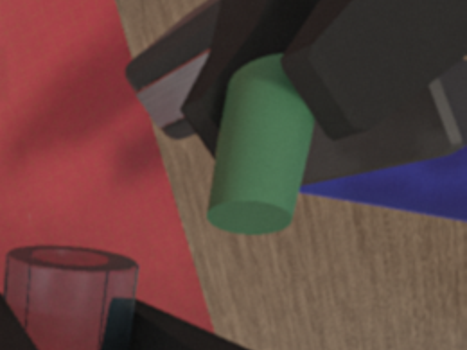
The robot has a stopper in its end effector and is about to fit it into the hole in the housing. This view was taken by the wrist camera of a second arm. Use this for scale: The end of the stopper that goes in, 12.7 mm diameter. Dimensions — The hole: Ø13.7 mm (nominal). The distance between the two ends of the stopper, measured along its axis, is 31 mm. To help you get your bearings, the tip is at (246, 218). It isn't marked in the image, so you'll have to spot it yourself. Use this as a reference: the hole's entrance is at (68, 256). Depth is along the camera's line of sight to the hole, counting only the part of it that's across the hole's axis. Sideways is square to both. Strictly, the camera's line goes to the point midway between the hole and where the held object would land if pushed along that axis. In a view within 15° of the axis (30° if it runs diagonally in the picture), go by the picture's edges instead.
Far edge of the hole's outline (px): (75, 250)
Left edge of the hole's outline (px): (31, 252)
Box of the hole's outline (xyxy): [30, 249, 109, 265]
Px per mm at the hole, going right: 5.7
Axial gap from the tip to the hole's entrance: 8 mm
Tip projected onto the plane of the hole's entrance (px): (238, 261)
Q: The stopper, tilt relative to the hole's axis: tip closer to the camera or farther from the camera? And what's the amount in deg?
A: Closer, 37°
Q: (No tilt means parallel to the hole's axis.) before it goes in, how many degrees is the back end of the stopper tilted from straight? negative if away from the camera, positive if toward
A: -37°
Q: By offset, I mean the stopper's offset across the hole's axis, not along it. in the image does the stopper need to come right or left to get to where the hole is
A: left
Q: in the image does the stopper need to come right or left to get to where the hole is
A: left
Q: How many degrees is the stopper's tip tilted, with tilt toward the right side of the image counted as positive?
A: -5°
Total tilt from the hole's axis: 37°
